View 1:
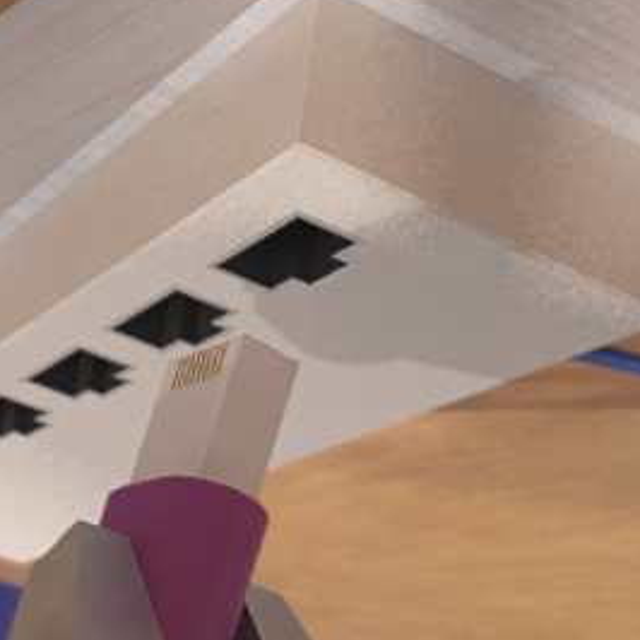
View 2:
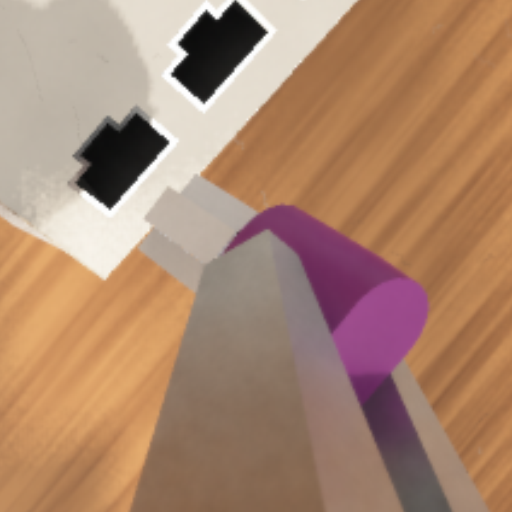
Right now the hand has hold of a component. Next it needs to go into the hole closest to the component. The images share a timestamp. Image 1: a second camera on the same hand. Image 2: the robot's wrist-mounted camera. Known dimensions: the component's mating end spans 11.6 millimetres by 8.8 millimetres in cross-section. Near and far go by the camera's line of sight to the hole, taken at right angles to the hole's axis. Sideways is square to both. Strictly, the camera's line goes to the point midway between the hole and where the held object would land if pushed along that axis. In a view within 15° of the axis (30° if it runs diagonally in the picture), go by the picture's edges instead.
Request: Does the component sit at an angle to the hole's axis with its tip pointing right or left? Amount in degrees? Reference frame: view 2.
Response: left, 8°
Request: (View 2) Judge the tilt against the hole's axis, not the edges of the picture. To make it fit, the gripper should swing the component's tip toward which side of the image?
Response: Right
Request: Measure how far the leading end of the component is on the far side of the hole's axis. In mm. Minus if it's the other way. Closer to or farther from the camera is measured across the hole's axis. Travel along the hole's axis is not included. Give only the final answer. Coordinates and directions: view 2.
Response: 4
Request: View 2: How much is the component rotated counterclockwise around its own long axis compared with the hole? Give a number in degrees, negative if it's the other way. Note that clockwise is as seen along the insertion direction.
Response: 0
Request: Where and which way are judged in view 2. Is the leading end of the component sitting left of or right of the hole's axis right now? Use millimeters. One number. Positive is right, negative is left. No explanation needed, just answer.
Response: 0
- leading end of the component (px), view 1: (233, 360)
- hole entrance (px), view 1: (283, 254)
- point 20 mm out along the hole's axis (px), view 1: (258, 439)
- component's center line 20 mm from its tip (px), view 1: (171, 551)
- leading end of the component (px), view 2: (181, 222)
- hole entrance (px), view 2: (122, 162)
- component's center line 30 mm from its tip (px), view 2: (333, 329)
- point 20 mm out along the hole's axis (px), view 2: (182, 227)
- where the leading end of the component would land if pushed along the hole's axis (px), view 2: (142, 181)
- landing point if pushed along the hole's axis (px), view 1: (250, 238)
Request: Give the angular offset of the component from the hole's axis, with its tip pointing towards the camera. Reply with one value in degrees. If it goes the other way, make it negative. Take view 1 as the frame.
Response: 3
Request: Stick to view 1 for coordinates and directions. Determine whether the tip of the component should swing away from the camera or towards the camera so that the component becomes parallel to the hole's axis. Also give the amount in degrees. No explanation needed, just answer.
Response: away, 3°
